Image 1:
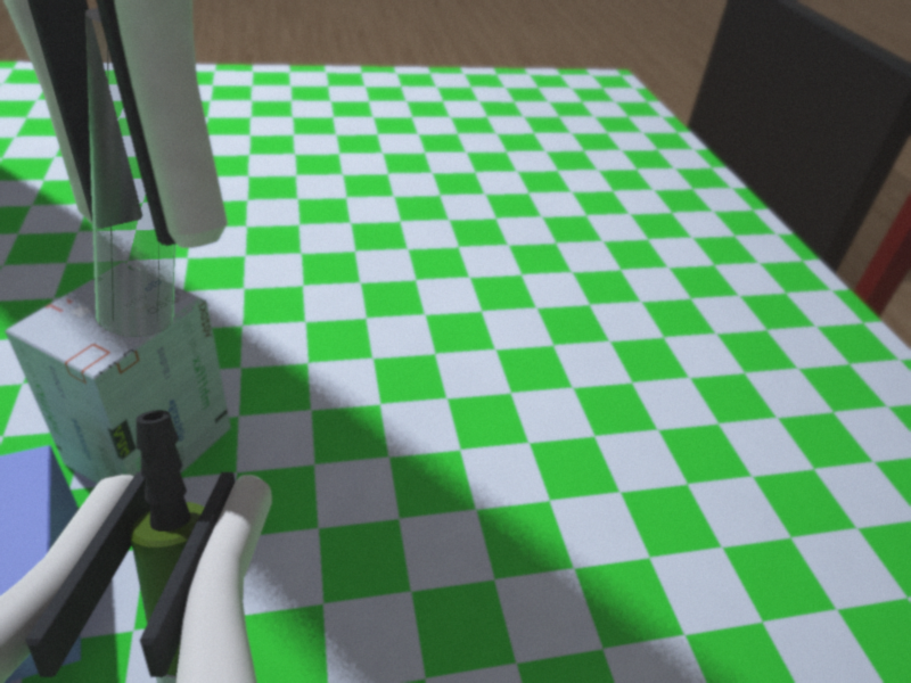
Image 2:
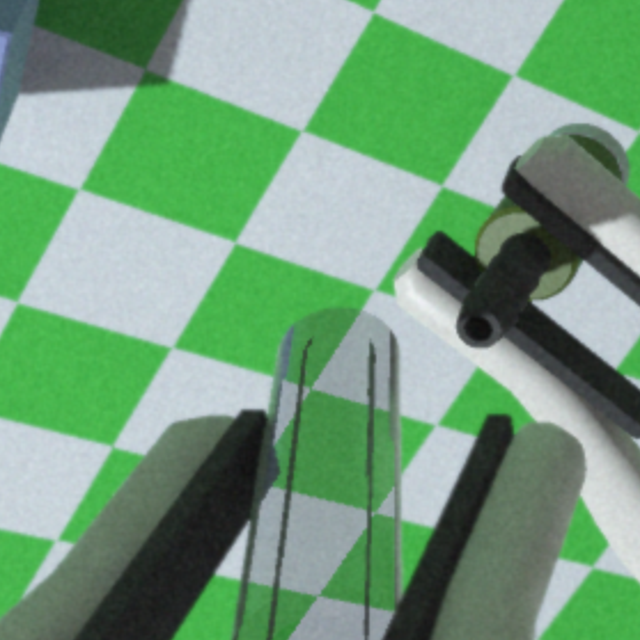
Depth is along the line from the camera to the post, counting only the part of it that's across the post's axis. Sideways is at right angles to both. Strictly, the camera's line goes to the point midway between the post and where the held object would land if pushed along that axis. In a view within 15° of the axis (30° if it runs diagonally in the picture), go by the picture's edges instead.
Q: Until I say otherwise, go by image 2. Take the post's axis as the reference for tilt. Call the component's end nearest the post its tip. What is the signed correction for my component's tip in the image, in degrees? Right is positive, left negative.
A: 16°
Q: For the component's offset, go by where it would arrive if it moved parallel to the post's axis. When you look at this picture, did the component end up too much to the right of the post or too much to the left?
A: left
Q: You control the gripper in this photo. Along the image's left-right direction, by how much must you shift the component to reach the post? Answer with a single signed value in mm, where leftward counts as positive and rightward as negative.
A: -8.7 mm
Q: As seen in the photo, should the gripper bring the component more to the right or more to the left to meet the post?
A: It should bring it more to the right.
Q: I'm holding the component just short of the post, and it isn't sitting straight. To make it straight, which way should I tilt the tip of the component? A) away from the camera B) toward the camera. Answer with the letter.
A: B
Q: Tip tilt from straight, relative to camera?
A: 12° away from the camera.
